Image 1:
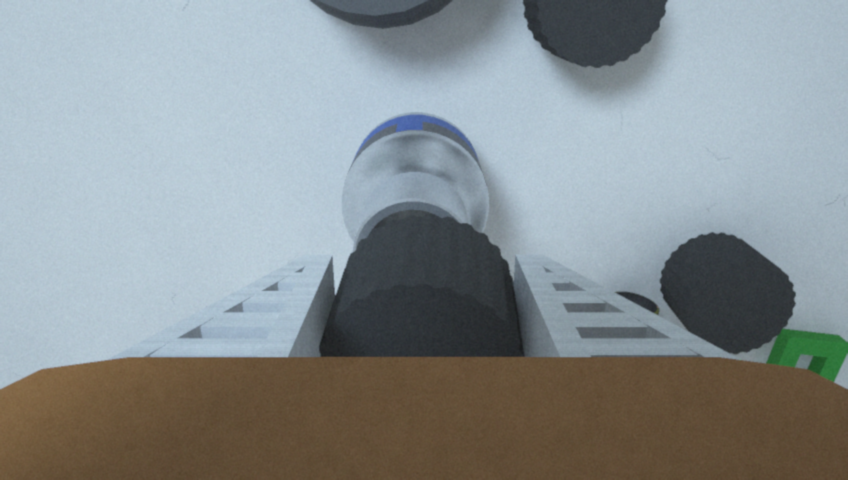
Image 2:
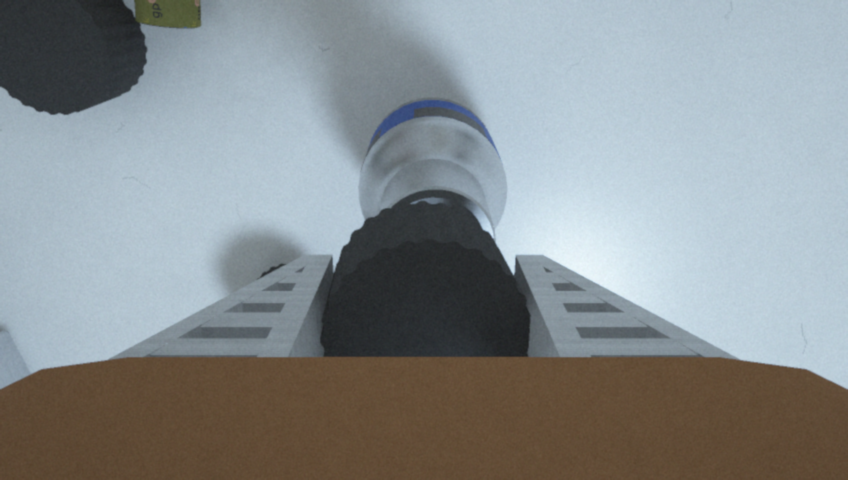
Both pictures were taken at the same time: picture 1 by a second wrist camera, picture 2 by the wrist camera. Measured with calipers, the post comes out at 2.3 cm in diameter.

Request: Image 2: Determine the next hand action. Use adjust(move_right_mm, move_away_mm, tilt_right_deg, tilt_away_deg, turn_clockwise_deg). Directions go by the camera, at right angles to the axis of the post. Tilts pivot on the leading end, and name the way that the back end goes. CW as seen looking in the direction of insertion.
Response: adjust(2.6, -0.3, -3, 6, 0)
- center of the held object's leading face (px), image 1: [427, 290]
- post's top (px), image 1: [413, 256]
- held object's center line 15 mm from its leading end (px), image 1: [422, 348]
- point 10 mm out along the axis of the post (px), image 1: [412, 280]
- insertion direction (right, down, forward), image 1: [0.00, -0.38, 0.92]
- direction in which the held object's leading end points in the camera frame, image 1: [0.05, -0.48, 0.88]
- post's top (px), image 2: [434, 244]
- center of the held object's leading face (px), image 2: [420, 284]
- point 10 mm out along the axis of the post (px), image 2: [435, 269]
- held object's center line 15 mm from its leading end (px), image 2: [425, 324]
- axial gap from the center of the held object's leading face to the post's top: 15 mm
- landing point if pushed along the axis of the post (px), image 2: [420, 246]
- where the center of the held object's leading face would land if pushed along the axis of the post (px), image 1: [427, 254]

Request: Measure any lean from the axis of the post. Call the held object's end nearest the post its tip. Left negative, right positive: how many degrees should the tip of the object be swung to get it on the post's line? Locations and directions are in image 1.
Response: -3°
